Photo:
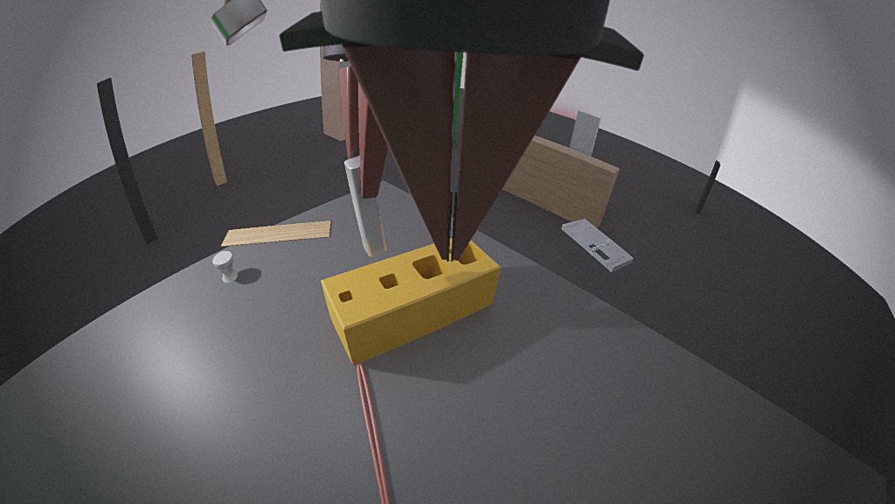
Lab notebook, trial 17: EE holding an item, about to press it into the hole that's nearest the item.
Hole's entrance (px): (389, 280)
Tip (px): (375, 249)
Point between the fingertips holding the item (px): (364, 193)
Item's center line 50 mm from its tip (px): (366, 207)
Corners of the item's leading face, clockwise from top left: (364, 247), (379, 241), (386, 250), (370, 257)
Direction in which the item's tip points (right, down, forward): [0.02, 0.75, 0.66]
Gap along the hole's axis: 36.6 mm
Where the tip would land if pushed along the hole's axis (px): (377, 276)
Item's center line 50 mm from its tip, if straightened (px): (372, 205)
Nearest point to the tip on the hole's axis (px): (388, 253)
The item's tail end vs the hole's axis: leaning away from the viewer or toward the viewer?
Toward
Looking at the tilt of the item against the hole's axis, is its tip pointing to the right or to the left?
Right
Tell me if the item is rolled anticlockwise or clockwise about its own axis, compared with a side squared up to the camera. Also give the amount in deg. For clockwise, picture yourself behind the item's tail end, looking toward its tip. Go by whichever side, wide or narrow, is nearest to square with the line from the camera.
Anticlockwise, 15°
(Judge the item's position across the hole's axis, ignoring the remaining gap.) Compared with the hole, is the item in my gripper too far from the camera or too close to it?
It's too far from the camera.
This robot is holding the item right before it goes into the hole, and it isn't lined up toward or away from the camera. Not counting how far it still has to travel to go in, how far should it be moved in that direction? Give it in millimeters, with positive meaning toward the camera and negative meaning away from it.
+8.3 mm
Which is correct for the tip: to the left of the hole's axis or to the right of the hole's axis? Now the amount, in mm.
Left, 12.5 mm
